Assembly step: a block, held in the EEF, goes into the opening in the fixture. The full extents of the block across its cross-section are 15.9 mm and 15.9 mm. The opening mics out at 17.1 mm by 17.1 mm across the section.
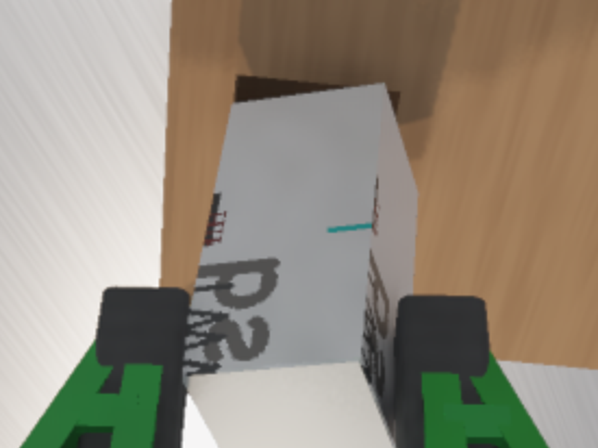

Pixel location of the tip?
[327, 148]
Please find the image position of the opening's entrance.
[310, 142]
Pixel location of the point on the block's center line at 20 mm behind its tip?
[308, 297]
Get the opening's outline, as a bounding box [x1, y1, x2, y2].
[225, 74, 401, 205]
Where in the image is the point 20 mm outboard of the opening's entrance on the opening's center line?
[301, 285]
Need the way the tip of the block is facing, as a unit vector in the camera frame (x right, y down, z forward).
[0.10, -0.70, 0.71]
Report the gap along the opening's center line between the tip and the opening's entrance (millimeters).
3 mm
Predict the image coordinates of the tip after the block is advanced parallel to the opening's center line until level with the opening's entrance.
[328, 127]
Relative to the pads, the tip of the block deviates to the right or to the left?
Right
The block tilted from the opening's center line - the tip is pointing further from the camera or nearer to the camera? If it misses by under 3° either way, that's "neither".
neither
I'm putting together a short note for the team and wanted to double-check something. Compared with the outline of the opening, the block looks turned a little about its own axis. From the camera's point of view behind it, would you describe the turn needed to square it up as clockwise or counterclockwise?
Clockwise
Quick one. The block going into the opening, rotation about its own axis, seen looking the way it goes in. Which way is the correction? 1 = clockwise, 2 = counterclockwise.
1
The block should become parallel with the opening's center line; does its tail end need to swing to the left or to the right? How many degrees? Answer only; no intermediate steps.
Right, 3°
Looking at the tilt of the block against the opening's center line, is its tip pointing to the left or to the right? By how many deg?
Right, 3°
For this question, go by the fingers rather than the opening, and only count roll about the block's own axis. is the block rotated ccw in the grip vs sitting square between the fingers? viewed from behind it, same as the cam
yes
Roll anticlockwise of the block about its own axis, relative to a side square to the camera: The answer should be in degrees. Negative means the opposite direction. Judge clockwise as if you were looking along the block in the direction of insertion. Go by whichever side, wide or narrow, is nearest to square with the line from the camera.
20
